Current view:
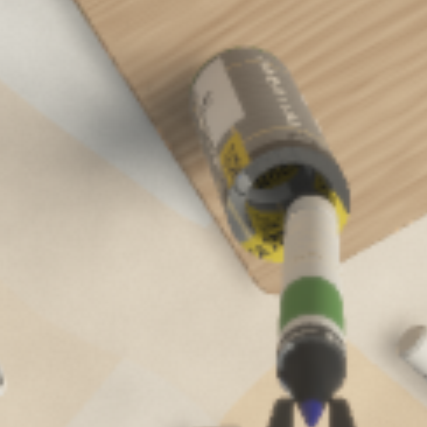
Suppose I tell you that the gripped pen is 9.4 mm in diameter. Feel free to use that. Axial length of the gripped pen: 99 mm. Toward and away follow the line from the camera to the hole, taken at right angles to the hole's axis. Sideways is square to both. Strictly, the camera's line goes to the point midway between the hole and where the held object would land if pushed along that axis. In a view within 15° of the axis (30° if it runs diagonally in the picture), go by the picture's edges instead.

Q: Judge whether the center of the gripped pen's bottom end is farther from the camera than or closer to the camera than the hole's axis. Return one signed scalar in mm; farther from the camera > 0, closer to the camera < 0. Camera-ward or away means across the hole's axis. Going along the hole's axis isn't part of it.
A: 2.5
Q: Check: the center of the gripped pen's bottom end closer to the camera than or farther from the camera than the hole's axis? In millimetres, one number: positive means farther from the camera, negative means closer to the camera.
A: 2.5
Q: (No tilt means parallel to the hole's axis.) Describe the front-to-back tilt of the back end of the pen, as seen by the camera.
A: Leaning toward the camera
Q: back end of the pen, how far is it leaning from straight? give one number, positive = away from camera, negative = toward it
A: -14°
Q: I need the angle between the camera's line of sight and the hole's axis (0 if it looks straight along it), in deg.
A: 27
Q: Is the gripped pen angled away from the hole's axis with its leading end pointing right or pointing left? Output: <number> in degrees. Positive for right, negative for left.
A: 6
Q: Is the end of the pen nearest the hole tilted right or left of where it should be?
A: right
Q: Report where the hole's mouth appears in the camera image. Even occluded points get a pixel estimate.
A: [288, 206]
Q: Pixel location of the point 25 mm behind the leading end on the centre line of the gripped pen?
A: [311, 257]
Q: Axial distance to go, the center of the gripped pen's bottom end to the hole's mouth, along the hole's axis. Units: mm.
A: 3.6 mm
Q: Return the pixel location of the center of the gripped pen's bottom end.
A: [311, 219]
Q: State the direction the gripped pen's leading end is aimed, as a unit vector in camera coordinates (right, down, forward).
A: [0.00, -0.33, 0.94]
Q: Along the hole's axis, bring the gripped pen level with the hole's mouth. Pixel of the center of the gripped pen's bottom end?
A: [307, 211]
